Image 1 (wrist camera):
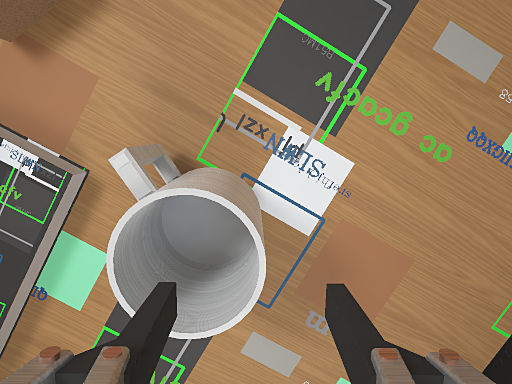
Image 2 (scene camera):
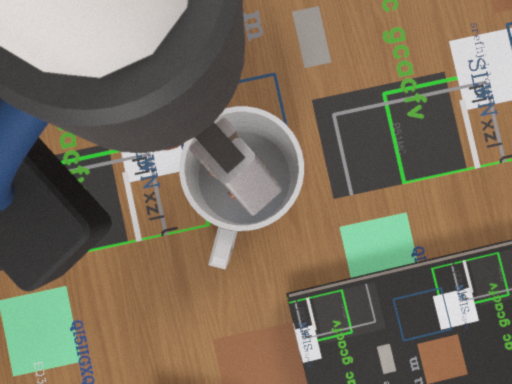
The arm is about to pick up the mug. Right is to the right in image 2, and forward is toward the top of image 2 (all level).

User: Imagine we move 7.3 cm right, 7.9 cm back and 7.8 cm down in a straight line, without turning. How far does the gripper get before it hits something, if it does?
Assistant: About 12.4 cm
